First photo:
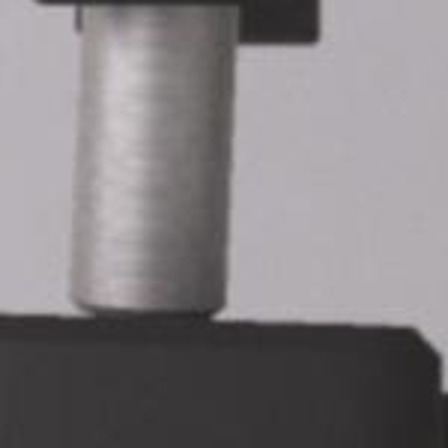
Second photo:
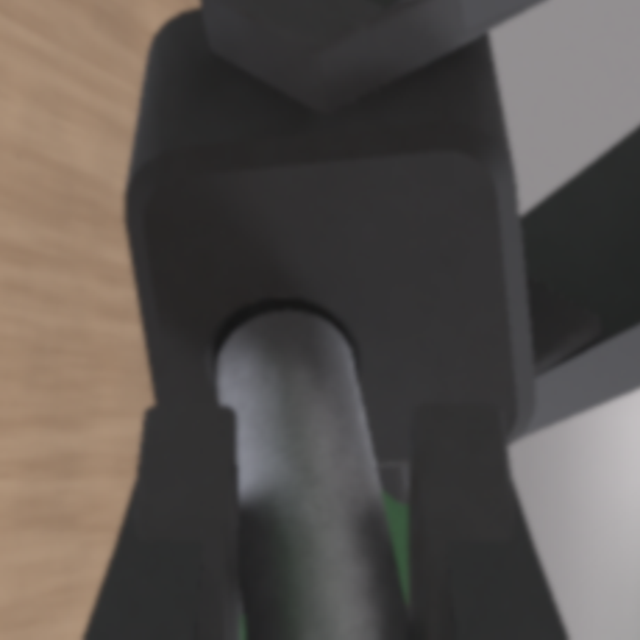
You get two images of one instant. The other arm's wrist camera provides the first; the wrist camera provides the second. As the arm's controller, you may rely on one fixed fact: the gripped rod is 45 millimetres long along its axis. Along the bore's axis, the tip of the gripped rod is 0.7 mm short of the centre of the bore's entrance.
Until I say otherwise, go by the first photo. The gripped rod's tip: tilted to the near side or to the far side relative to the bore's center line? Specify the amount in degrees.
6° to the far side
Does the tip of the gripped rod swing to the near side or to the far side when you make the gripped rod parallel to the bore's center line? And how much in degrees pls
6° to the near side
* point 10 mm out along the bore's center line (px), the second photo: (281, 432)
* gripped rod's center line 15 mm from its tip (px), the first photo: (155, 114)
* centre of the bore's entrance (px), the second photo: (283, 362)
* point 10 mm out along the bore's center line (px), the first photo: (148, 189)
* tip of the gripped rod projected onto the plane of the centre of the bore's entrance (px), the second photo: (283, 360)
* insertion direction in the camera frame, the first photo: [-0.03, 0.97, -0.25]
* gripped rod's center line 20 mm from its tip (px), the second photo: (307, 505)
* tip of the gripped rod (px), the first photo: (146, 313)
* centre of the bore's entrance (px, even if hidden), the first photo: (144, 323)
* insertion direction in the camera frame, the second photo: [0.02, -0.34, 0.94]
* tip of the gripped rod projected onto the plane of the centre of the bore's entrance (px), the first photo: (146, 323)
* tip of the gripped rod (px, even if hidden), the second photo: (283, 365)
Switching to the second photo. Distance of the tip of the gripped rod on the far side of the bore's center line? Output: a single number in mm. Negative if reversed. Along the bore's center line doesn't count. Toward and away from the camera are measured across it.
-0.2
